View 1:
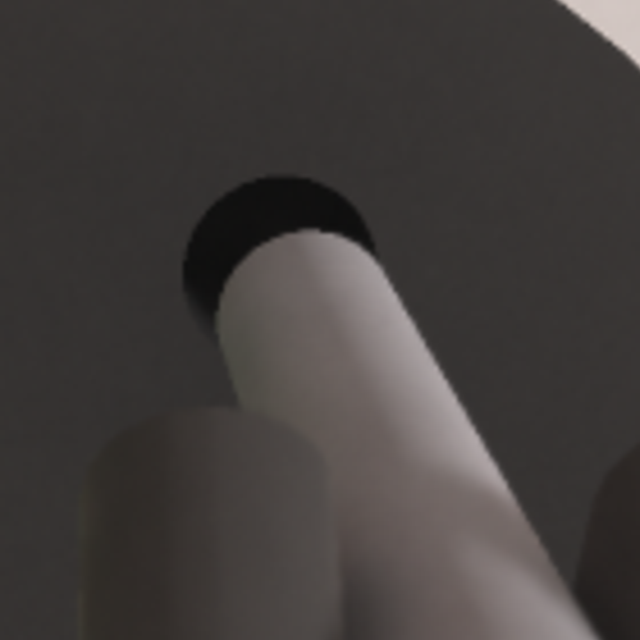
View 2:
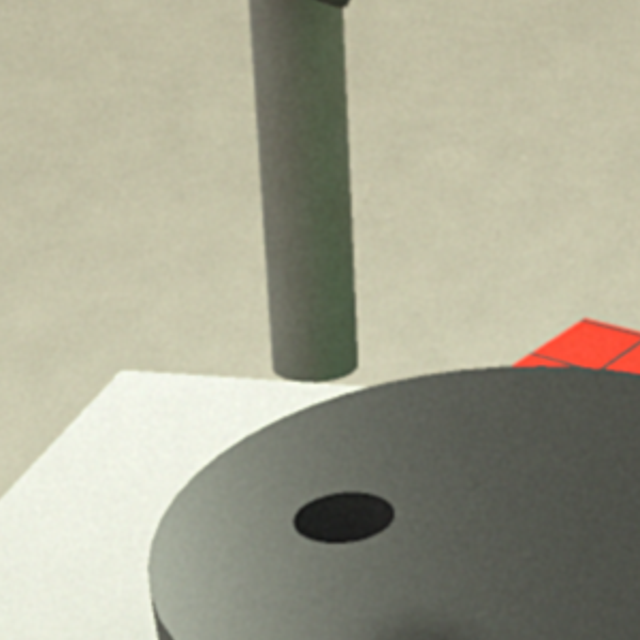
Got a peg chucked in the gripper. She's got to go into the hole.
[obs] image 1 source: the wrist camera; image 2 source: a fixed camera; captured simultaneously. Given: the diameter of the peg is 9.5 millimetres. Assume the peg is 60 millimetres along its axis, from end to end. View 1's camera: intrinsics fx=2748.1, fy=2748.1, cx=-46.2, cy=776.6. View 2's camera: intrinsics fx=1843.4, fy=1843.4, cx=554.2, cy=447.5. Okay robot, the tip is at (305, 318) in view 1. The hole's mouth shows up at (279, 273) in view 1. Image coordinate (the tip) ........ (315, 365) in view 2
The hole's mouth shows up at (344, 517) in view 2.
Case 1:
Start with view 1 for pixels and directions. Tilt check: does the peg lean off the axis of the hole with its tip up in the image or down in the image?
up
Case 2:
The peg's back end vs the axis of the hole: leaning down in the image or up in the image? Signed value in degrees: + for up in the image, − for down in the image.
-3.0
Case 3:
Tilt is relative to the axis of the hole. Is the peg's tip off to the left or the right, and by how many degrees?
The left, 2.5°
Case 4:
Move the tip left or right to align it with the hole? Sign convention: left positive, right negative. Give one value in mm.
0.0
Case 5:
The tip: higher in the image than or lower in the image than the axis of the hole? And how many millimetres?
1.4 mm higher
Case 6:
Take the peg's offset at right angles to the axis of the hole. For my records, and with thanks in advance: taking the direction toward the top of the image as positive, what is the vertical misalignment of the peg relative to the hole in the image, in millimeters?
+1.4 mm
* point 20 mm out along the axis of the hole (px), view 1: (304, 345)
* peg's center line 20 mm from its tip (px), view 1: (354, 429)
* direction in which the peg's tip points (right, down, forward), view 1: [0.00, -0.41, 0.91]
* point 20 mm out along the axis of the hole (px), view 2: (327, 360)
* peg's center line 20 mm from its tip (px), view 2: (306, 190)
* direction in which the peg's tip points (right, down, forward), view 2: [-0.01, 0.90, 0.43]
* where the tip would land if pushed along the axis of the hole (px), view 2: (332, 518)
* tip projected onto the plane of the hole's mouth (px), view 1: (281, 250)
